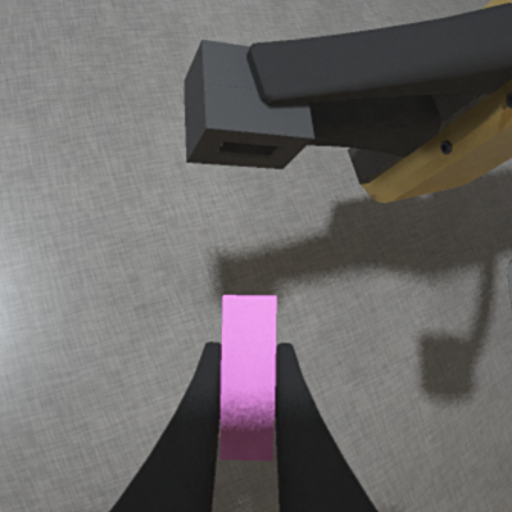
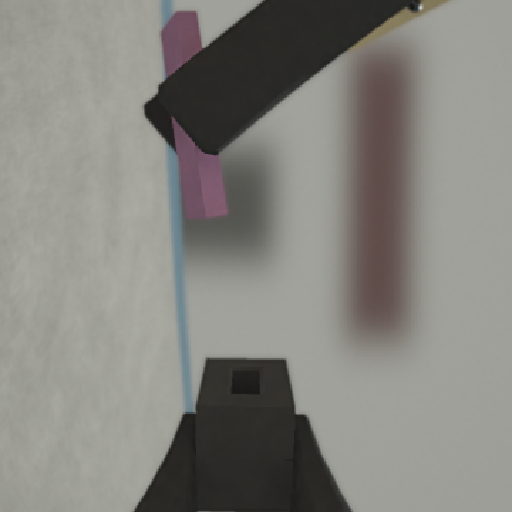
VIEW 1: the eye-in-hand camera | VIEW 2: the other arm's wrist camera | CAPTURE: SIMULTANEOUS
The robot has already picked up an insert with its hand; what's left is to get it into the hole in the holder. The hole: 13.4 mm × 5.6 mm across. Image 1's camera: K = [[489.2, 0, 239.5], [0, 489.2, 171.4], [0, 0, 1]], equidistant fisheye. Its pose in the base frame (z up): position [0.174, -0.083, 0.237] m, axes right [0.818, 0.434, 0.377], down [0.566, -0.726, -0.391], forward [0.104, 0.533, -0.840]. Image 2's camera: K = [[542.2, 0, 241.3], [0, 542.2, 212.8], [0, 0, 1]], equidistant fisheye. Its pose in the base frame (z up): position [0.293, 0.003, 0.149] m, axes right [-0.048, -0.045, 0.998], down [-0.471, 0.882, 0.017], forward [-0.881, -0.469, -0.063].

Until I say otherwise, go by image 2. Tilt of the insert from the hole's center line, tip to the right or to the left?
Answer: right
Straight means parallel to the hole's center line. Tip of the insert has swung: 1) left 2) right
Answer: 2
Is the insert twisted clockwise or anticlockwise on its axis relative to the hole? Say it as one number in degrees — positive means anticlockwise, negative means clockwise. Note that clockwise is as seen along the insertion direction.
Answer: 24
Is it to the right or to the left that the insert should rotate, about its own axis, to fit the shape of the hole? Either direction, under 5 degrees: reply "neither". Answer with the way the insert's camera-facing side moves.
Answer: left
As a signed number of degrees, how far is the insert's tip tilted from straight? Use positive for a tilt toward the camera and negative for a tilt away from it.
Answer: +3°
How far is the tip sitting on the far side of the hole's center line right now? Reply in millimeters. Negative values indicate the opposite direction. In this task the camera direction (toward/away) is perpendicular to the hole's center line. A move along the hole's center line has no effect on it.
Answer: 0
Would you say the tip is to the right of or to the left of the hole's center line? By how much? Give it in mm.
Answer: left, 8 mm
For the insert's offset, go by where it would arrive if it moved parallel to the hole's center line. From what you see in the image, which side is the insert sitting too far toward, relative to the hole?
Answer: The left
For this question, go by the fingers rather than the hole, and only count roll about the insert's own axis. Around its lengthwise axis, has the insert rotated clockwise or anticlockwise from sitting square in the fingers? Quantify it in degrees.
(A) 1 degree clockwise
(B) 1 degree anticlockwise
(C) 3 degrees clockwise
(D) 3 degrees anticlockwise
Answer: D
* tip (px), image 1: (250, 295)
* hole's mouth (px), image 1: (248, 150)
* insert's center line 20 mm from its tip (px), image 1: (248, 382)
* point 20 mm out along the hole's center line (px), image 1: (256, 232)
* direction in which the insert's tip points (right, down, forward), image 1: [0.02, -0.97, 0.26]
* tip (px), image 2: (206, 216)
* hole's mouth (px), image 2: (245, 379)
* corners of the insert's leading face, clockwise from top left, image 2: (186, 219), (206, 215), (228, 214), (206, 218)
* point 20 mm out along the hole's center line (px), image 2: (247, 283)
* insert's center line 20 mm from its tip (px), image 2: (190, 112)
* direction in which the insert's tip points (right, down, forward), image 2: [0.15, 0.99, 0.04]
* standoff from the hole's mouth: 33 mm
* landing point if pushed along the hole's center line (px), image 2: (206, 379)
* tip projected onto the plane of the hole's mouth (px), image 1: (239, 164)
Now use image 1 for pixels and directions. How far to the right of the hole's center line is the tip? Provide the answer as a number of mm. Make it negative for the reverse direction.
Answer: -3
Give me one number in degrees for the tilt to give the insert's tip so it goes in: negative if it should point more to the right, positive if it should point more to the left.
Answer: +6°
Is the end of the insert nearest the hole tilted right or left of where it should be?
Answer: right
